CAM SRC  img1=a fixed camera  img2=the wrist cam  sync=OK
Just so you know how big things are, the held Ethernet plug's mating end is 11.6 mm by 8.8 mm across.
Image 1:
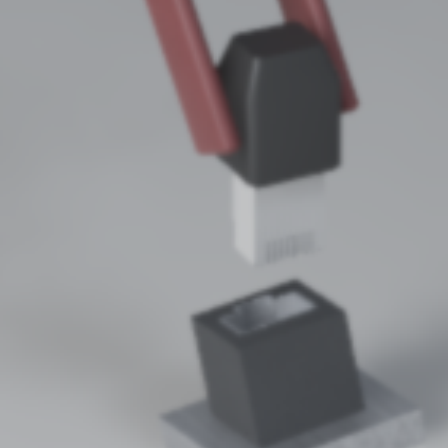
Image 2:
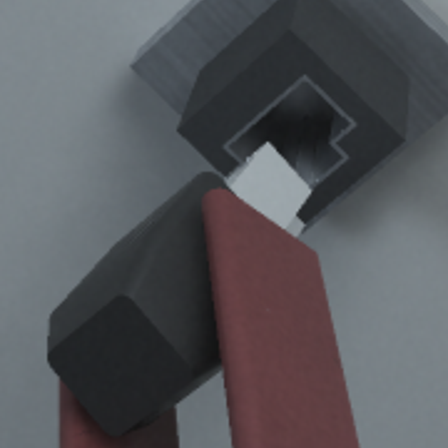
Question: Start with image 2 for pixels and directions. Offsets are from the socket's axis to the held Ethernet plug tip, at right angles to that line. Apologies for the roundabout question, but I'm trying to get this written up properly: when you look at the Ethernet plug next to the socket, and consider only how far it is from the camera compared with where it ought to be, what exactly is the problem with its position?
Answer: It's too far from the camera
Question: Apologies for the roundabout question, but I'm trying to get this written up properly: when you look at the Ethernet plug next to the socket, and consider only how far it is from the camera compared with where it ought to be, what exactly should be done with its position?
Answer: Move it closer to the camera
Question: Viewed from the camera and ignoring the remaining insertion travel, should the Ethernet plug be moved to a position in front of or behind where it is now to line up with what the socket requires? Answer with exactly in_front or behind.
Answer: in_front
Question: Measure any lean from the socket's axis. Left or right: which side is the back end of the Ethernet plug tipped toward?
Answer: Left
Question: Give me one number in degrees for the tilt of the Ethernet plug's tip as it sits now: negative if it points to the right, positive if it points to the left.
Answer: -11.4°
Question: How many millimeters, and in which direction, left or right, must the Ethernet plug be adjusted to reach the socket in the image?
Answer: 2 mm, right
